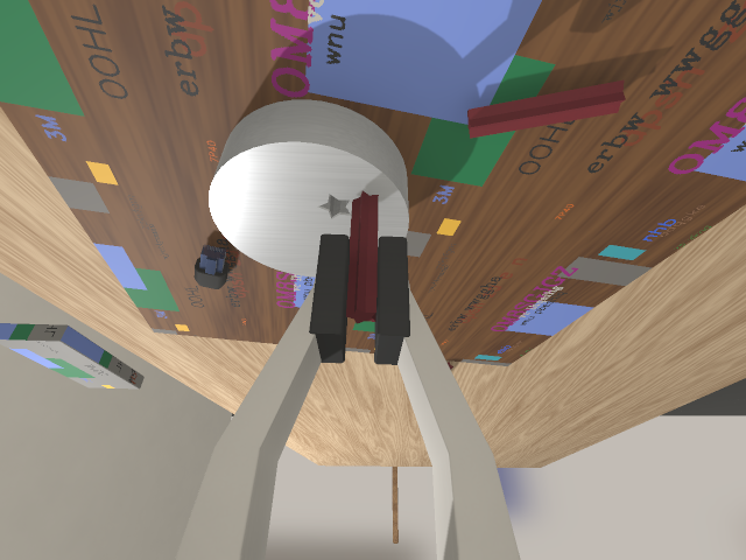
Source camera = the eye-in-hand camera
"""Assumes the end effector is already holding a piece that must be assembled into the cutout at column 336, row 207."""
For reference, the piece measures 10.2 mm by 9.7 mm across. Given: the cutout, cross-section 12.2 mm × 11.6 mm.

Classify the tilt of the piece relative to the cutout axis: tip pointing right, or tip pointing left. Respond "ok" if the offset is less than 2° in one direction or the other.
ok

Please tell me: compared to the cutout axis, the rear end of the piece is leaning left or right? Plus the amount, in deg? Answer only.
0°

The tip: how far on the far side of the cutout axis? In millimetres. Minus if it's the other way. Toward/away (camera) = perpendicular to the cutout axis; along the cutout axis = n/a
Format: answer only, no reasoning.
-6
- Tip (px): [366, 200]
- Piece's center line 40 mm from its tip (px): [363, 292]
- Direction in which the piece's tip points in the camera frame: [0.02, -0.84, 0.54]
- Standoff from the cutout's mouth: 1 mm
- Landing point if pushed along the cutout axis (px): [366, 198]
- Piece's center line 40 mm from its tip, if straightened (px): [363, 292]
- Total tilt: 0°
